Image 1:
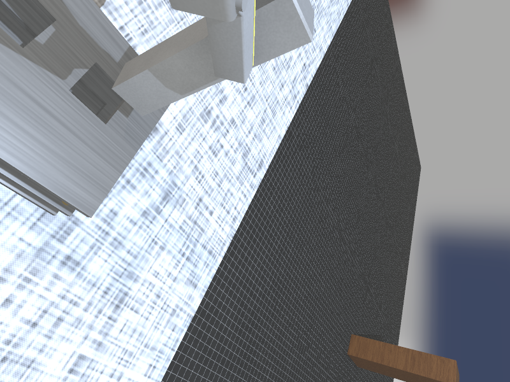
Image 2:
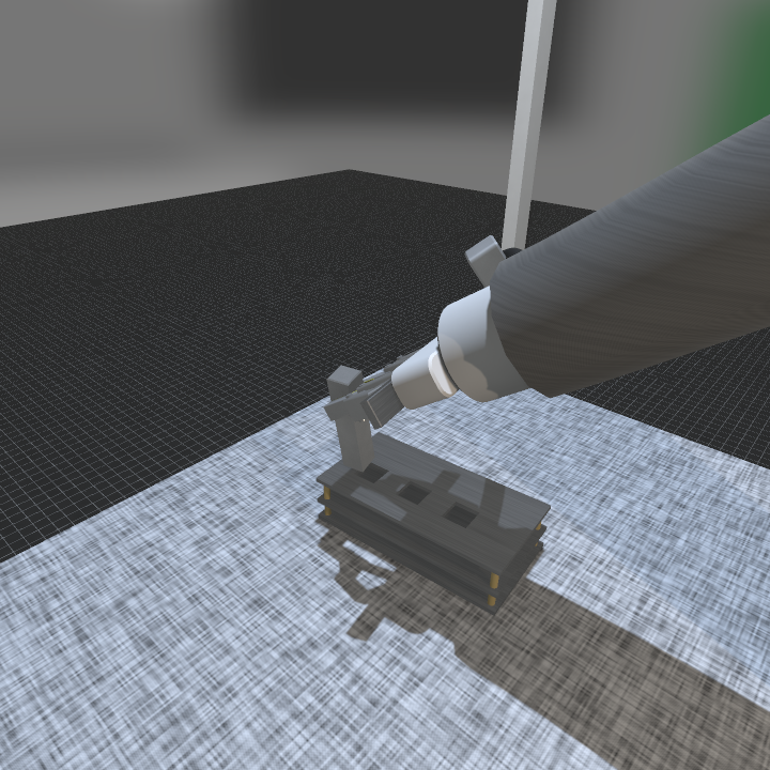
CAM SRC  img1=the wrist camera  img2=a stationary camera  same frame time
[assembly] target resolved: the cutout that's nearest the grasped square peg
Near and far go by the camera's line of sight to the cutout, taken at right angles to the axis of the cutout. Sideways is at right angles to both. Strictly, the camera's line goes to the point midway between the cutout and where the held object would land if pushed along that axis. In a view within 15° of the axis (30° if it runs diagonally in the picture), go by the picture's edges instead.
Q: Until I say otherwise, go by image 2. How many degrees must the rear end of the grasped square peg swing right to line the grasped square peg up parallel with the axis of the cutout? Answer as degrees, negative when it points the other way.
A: 6.4
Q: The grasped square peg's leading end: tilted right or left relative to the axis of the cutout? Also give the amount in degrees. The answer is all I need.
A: right, 6.4°
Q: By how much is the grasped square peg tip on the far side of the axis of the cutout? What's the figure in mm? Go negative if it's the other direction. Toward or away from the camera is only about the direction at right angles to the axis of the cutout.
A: -1.1
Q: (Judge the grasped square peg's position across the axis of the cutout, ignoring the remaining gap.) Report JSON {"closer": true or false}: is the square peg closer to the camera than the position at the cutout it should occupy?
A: {"closer": true}
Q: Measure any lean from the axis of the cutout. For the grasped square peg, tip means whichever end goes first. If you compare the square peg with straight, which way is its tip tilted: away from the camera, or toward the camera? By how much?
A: Away from the camera, 9.1 degrees
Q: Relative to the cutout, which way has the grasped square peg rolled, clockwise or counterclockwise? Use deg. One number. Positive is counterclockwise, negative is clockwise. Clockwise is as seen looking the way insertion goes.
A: 5.6
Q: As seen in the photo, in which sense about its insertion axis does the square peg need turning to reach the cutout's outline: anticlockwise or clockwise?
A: clockwise
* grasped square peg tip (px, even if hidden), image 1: (132, 90)
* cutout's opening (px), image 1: (101, 93)
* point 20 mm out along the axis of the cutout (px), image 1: (126, 83)
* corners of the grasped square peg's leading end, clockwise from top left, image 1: (125, 66), (150, 91), (140, 114), (112, 89)
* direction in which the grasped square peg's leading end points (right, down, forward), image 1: [-0.85, 0.18, 0.49]
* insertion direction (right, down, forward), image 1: [-0.81, 0.02, 0.59]
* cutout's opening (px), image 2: (371, 472)
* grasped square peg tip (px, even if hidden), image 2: (359, 461)
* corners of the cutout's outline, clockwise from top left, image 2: (353, 473), (369, 461), (389, 470), (373, 483)
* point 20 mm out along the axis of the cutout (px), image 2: (371, 450)
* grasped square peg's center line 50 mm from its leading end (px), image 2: (350, 411)
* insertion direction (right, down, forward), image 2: [-0.01, 0.87, 0.49]
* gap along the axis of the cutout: 10.7 mm
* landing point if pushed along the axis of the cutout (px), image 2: (359, 473)
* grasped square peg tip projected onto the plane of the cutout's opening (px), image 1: (119, 95)
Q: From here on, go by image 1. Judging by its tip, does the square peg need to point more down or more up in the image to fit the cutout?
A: up
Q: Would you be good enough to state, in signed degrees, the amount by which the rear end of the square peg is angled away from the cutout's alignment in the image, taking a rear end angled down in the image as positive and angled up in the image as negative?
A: -4.8°
